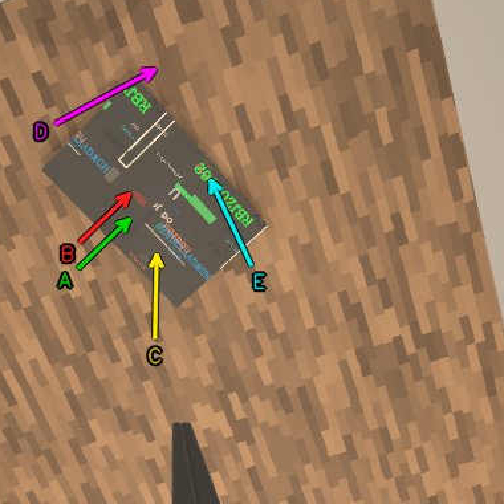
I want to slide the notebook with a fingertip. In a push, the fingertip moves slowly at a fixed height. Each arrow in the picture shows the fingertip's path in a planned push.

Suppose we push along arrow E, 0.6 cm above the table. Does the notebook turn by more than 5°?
Yes.
